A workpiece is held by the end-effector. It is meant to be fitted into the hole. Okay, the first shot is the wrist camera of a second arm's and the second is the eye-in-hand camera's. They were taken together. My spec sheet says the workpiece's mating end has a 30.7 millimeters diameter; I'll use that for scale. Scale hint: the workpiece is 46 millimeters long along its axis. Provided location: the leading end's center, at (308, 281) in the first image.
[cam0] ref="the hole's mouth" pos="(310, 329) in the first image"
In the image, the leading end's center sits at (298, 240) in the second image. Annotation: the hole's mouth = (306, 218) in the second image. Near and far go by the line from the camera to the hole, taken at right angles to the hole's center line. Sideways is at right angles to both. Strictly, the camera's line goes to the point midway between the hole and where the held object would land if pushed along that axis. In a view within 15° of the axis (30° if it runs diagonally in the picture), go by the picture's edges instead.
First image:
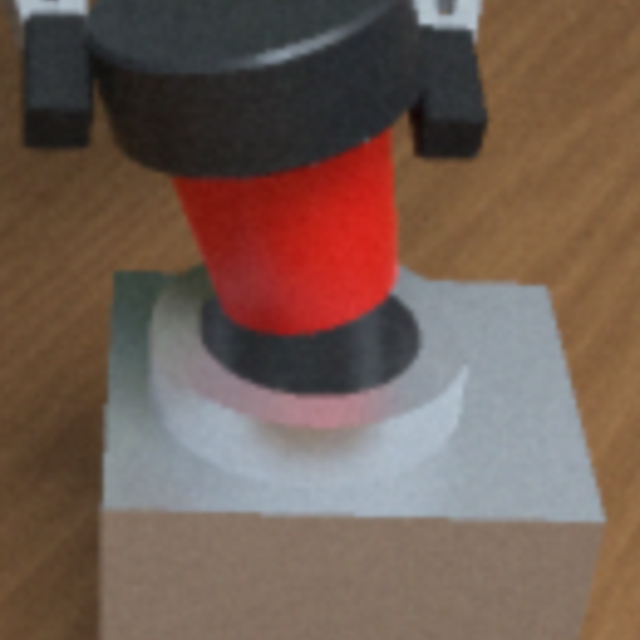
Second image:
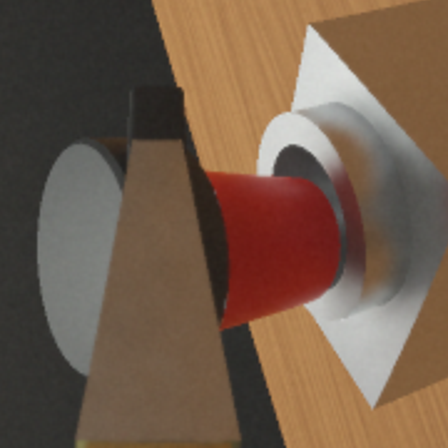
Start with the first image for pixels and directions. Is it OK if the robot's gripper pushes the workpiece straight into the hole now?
No. Tilt the workpiece's back end 15° to the right, pivoting on its leading end. Shift the workpiece 0.1 cm to the right and 0.5 cm toward the viewer. Then slide it straight in.
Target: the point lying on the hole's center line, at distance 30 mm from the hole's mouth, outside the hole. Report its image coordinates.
(326, 143)
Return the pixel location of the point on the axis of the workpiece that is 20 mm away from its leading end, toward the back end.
(281, 159)
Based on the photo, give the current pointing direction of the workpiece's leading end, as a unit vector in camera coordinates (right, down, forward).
[0.21, 0.77, 0.61]
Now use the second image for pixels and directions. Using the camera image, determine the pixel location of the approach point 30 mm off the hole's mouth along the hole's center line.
(166, 253)
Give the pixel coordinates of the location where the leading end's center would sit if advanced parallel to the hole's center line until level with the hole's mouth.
(318, 234)
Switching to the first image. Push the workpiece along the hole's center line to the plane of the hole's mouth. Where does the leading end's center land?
(306, 308)
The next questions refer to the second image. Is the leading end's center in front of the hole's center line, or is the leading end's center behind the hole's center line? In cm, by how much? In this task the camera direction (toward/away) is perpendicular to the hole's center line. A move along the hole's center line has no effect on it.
0.3 cm in front
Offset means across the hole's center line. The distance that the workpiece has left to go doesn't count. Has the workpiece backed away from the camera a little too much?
No
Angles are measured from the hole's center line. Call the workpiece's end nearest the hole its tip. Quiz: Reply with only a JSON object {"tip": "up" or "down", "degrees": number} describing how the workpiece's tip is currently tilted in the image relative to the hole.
{"tip": "down", "degrees": 7}
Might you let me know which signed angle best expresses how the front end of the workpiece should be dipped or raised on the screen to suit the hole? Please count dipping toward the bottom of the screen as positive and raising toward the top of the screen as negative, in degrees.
-7°
